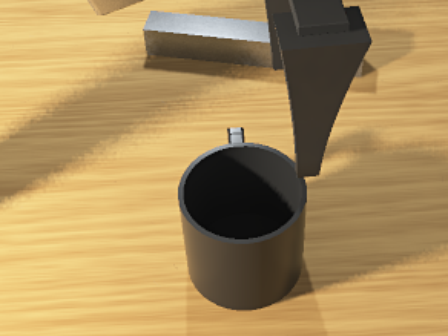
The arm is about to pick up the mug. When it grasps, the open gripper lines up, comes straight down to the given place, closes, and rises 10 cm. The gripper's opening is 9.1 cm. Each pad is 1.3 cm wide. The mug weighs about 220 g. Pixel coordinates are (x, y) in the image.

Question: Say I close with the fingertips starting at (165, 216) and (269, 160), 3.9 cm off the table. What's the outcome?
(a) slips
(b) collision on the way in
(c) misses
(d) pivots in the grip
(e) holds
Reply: e
